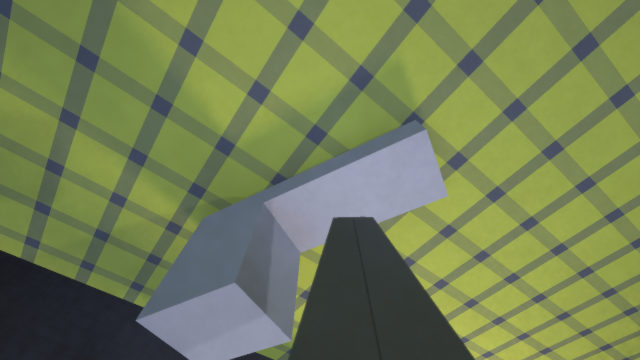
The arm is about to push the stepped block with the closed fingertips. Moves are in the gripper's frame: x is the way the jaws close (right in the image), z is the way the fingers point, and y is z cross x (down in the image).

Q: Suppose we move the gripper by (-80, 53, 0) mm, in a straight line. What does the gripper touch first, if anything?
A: The stepped block

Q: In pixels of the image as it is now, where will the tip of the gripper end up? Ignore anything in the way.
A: (181, 316)

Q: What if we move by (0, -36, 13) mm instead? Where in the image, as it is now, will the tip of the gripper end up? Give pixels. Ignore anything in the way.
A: (352, 123)

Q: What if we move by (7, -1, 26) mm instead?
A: (360, 188)

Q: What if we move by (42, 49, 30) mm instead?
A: (417, 259)

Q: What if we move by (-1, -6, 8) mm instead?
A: (347, 201)

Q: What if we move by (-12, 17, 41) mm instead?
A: (320, 203)

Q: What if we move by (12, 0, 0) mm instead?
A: (383, 226)

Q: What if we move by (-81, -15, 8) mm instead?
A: (139, 183)

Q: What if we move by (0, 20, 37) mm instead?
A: (343, 212)
